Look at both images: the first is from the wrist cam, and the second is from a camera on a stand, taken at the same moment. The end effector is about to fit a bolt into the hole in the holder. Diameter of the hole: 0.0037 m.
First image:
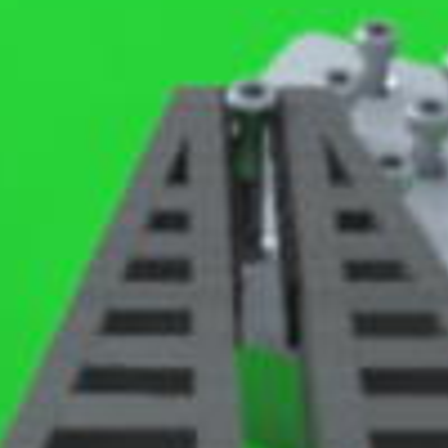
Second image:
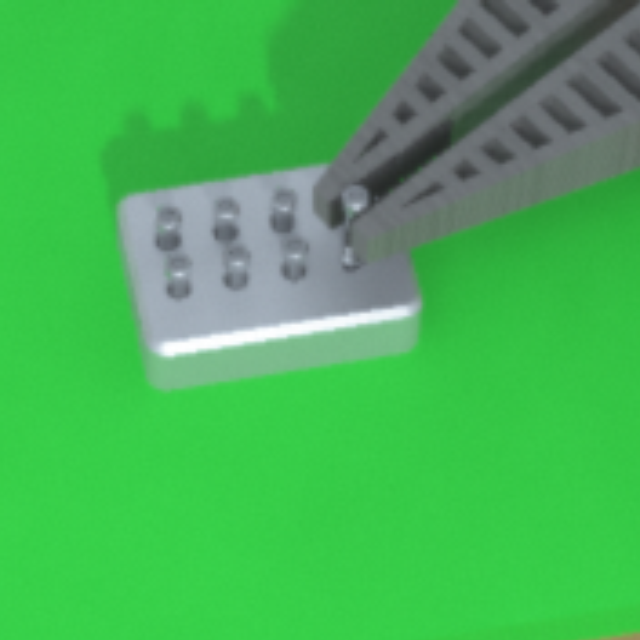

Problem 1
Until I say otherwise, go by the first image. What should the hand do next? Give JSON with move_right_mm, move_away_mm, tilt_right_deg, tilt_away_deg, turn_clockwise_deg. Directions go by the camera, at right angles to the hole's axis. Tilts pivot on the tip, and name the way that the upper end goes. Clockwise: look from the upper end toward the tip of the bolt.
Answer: {"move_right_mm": 0.0, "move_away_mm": 0.0, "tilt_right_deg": 0, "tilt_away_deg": 0, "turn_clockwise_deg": 0}
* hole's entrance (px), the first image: (248, 246)
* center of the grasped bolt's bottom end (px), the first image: (248, 245)
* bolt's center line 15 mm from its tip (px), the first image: (252, 120)
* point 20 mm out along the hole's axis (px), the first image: (253, 76)
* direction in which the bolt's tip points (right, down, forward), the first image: [0.02, 0.87, 0.49]
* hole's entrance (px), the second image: (351, 260)
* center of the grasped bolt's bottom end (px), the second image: (351, 259)
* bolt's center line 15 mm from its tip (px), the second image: (355, 207)
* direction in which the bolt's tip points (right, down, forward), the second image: [0.01, 0.44, 0.90]
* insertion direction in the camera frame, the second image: [0.01, 0.43, 0.90]
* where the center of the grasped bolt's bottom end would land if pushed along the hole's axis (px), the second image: (351, 260)
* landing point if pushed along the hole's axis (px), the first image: (248, 246)
